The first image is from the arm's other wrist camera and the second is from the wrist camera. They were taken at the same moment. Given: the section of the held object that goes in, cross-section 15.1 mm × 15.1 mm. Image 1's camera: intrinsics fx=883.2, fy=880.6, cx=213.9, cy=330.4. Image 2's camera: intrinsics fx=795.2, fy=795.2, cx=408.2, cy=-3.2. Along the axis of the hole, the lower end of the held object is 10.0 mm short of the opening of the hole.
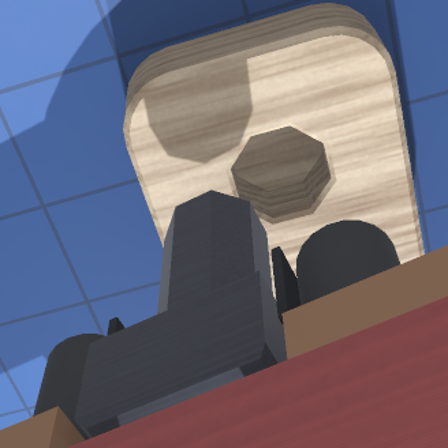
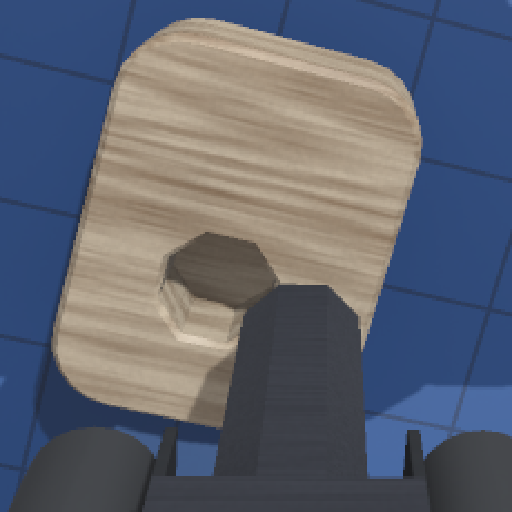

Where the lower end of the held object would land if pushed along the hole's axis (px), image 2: (304,297)

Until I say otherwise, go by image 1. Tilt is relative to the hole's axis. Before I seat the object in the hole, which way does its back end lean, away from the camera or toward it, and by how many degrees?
Toward the camera, by 2 degrees.

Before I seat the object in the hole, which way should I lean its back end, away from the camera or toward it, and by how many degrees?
Away from the camera, by 2 degrees.
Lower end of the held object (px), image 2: (300,336)
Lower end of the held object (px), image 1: (215,236)

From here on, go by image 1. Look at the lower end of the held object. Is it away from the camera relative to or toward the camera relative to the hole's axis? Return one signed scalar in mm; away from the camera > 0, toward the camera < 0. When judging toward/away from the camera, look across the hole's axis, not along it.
4
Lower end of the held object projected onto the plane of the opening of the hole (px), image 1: (212,206)

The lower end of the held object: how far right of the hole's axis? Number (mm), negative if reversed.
-12

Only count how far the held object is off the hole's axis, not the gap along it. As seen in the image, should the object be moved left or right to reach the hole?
Right
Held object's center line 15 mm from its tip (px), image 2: (295,417)
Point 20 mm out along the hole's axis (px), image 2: (187,378)
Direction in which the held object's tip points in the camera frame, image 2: [-0.09, -0.19, 0.98]
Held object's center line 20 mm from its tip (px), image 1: (215,305)
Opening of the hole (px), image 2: (216,291)

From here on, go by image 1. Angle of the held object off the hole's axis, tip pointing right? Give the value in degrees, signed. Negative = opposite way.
2

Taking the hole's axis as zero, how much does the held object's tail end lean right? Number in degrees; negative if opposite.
-2
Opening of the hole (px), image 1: (281,175)
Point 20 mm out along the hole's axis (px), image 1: (295,236)
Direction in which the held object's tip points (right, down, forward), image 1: [0.00, -0.57, 0.82]
